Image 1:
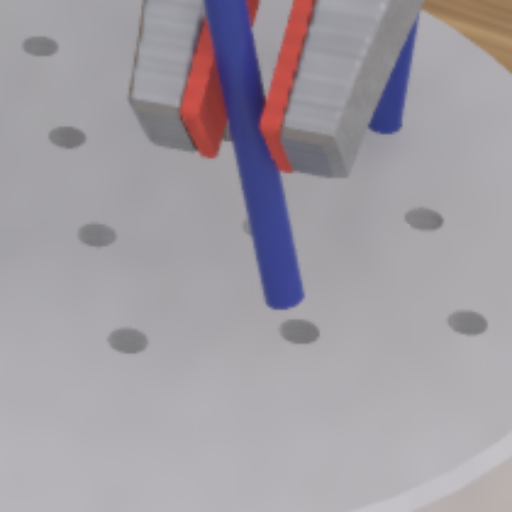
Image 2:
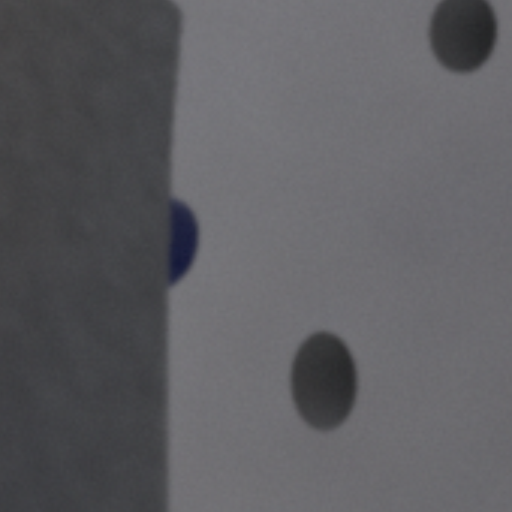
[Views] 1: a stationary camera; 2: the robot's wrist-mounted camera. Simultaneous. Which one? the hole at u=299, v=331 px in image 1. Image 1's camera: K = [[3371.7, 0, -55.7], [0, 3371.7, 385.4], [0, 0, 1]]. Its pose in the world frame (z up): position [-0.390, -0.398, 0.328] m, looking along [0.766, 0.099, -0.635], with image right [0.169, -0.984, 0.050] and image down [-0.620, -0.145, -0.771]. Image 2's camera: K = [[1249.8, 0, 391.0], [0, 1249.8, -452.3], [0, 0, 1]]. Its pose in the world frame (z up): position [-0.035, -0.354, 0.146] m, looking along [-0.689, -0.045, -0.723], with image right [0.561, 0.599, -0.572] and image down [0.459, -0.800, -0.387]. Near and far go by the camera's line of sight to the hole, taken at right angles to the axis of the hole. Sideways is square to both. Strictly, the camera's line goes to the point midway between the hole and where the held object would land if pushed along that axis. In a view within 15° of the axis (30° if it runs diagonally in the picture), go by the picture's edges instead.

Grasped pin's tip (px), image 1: (284, 298)
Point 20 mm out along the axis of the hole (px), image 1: (319, 198)
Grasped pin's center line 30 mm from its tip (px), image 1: (240, 80)
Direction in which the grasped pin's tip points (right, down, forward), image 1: [0.22, 0.80, 0.56]
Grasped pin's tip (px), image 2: (161, 243)
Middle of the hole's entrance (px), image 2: (323, 380)
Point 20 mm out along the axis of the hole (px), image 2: (62, 420)
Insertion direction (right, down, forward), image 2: [0.57, 0.39, 0.72]
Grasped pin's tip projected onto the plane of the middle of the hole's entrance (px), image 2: (280, 240)
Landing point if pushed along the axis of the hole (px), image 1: (274, 367)

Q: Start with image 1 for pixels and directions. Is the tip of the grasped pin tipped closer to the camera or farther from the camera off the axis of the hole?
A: Closer

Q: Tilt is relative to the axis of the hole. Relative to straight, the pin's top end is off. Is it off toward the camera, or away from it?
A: away

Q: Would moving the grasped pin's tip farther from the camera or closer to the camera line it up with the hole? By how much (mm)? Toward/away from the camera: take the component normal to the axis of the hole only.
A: Farther, 7.7 mm
